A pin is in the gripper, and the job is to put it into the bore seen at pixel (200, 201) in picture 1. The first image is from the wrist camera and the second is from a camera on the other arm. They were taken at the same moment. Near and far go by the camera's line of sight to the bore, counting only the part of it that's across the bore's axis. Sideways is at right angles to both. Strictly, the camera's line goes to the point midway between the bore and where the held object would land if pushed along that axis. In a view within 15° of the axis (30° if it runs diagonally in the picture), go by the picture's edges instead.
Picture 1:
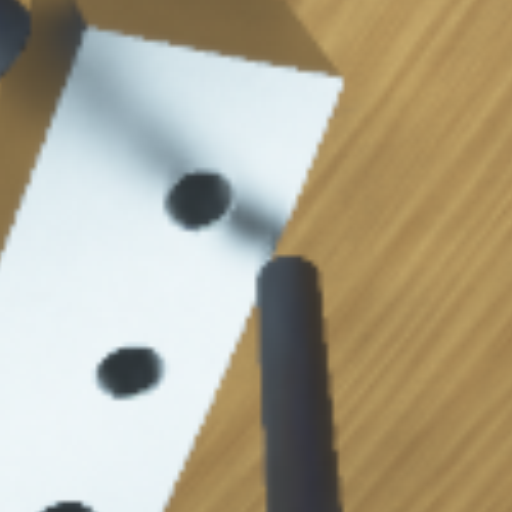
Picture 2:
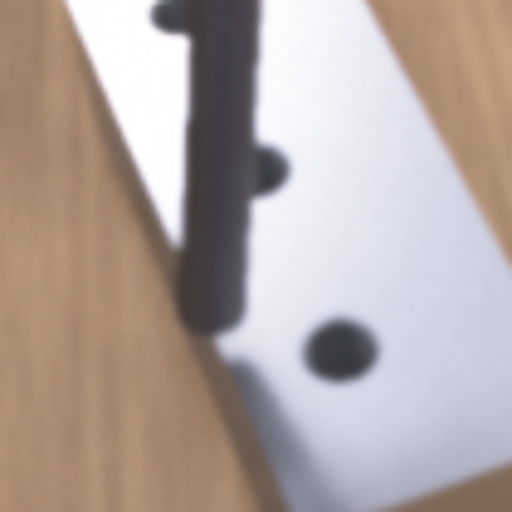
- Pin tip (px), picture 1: [287, 276]
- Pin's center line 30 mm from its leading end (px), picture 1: [302, 481]
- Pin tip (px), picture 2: [211, 315]
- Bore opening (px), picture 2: [339, 349]
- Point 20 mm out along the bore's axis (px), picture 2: [324, 206]
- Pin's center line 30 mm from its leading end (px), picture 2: [224, 24]
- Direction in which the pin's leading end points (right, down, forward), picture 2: [-0.07, 0.80, 0.60]
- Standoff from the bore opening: 4.4 mm
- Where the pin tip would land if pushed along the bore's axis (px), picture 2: [216, 344]
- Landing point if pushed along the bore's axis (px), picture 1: [275, 254]
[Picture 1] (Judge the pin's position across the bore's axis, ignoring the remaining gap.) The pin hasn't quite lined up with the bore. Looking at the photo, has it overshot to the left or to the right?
It has overshot to the right.
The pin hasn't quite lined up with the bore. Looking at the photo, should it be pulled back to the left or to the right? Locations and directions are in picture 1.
It should be pulled back to the left.
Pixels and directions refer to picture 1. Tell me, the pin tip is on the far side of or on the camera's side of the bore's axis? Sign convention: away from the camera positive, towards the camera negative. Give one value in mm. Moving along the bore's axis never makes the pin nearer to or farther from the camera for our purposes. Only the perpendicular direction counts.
9.9
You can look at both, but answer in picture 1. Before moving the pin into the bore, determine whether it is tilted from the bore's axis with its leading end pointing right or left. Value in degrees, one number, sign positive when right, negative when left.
15
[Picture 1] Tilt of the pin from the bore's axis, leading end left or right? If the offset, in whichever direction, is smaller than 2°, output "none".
Right
